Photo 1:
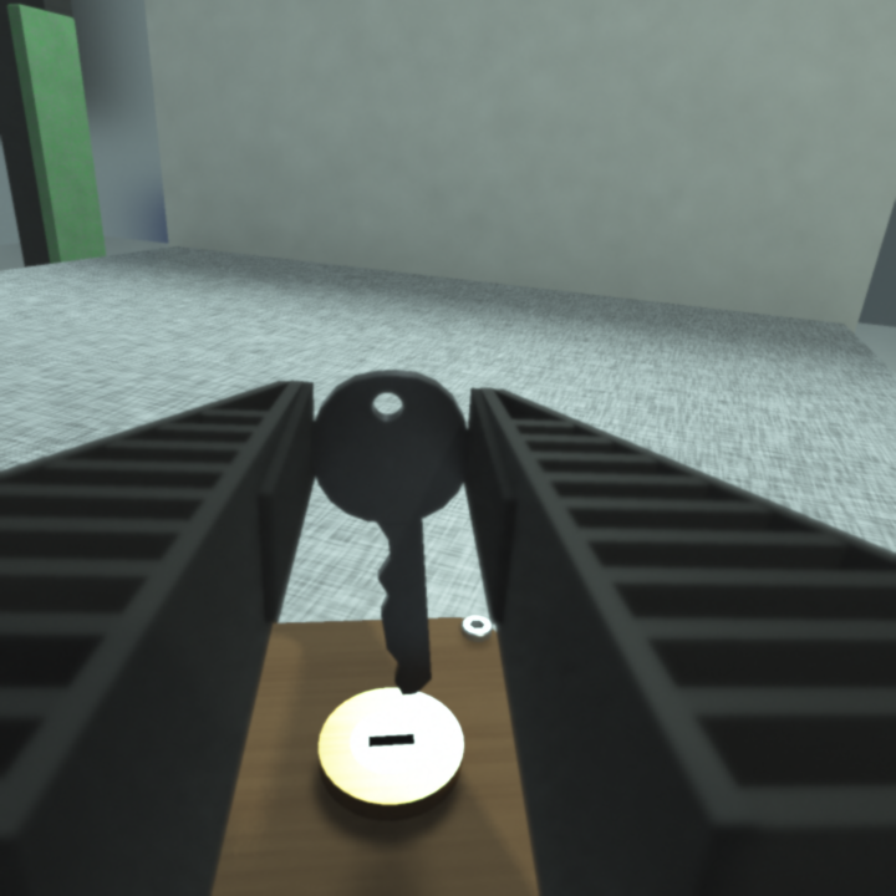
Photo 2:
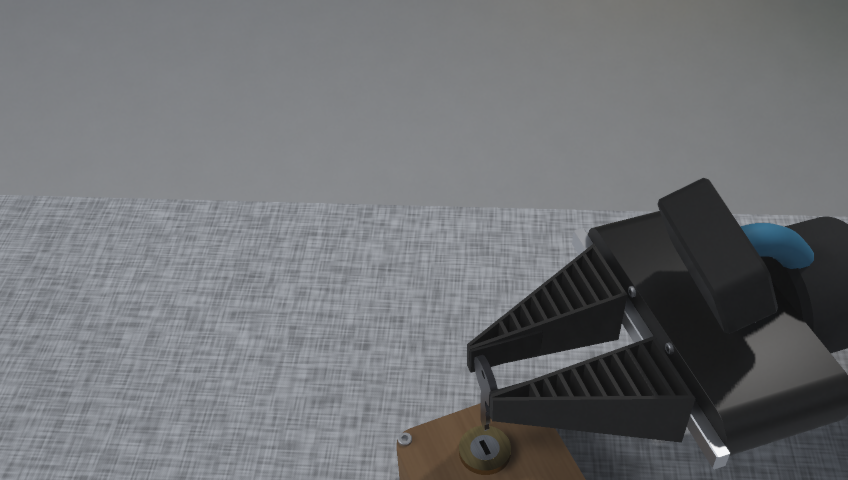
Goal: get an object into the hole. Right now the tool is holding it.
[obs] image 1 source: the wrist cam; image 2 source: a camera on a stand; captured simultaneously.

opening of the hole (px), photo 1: (391, 740)
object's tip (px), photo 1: (408, 690)
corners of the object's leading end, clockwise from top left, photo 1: (401, 686), (415, 685), (416, 695), (401, 696)
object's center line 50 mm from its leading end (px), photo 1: (387, 396)
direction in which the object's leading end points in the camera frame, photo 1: [0.04, 0.93, 0.36]
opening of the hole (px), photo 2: (484, 447)
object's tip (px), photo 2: (485, 428)
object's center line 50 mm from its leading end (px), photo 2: (486, 372)
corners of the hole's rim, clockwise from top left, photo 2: (478, 441), (483, 439), (491, 453), (485, 455)
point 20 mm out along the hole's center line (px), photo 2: (485, 423)
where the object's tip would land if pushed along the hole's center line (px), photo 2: (485, 442)
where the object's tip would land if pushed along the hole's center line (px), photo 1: (406, 745)
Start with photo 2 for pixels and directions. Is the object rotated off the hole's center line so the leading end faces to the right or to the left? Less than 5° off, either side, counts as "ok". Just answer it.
ok
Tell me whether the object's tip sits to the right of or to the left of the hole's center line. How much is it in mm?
0.0 mm
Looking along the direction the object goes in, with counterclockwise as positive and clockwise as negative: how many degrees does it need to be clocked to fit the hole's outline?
3.7°
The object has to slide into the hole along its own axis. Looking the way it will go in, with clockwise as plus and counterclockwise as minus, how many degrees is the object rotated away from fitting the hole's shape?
+3.7°
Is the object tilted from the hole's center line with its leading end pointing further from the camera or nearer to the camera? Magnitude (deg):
further, 5.9°
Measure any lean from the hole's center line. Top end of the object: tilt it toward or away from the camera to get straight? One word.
away
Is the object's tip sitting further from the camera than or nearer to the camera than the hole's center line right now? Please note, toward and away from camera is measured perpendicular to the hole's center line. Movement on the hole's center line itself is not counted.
further
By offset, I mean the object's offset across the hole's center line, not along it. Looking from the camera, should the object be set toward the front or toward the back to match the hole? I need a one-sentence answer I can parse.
It should be set toward the front.
